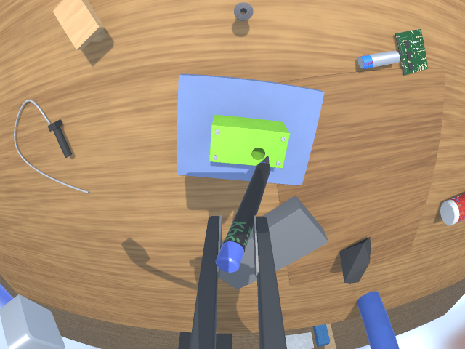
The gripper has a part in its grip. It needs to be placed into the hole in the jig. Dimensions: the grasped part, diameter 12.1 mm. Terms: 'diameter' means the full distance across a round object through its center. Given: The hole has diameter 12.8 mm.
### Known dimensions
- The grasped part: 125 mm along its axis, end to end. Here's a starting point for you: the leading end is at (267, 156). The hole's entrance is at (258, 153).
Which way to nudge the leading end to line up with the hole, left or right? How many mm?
Left, 8.0 mm

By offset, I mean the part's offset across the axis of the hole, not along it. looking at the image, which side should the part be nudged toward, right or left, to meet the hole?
left

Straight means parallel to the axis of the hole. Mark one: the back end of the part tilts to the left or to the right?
left

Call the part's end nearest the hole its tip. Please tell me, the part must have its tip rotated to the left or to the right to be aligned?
To the left.

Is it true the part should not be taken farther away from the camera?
Yes

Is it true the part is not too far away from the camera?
No

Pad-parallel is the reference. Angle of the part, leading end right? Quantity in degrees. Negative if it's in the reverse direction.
16
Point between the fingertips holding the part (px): (237, 219)
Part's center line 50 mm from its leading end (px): (257, 185)
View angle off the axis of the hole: 25°
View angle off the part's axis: 27°
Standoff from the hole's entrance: 4.1 mm
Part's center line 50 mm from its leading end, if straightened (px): (276, 185)
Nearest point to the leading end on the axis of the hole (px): (258, 155)
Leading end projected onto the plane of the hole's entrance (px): (267, 154)
